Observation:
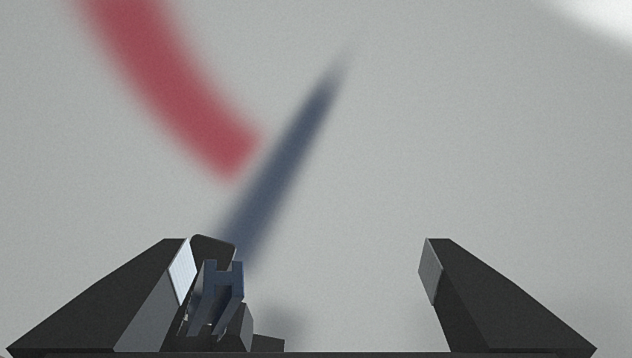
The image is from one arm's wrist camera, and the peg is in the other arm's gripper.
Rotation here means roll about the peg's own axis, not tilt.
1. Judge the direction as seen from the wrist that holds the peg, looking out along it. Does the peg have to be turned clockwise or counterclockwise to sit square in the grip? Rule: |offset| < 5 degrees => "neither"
counterclockwise
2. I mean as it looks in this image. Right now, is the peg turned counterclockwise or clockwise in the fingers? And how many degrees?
counterclockwise, 13 degrees
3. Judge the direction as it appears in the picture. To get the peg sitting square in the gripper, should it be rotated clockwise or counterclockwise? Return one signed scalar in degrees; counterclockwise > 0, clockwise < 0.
-13
